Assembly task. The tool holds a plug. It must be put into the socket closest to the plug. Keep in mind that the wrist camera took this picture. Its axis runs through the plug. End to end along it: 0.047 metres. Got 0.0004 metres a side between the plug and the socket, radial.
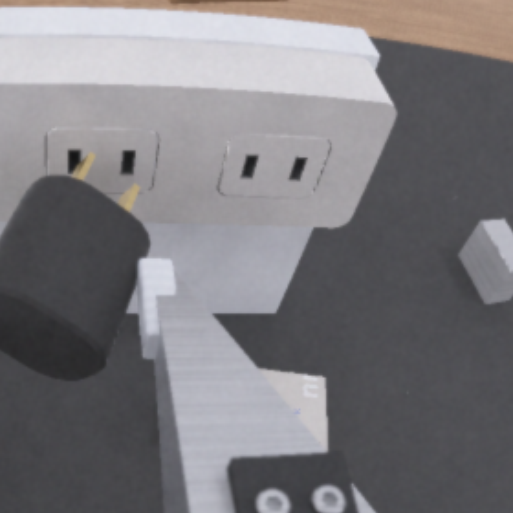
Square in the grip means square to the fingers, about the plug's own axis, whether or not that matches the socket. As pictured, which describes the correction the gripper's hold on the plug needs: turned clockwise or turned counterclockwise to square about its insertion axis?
It needs to be turned counterclockwise.
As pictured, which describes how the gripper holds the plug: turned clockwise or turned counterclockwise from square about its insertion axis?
It's held turned clockwise from square.
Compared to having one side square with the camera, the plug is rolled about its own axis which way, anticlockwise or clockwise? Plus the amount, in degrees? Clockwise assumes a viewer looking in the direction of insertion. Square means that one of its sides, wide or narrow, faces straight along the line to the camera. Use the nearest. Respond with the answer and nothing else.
clockwise, 14°
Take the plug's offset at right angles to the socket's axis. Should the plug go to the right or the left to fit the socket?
It should go to the left.
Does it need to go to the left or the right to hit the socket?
left
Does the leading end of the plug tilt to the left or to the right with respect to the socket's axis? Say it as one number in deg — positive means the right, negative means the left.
20
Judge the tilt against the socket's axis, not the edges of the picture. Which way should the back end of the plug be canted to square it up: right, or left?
It should be canted right.
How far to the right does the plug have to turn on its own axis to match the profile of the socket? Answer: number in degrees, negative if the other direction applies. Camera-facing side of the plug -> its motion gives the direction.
-30
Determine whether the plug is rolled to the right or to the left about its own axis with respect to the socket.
right
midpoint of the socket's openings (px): (101, 162)
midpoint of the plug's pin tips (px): (109, 175)
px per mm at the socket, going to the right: 4.2
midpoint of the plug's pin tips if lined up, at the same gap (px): (101, 175)
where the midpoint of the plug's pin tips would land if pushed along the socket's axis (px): (108, 162)
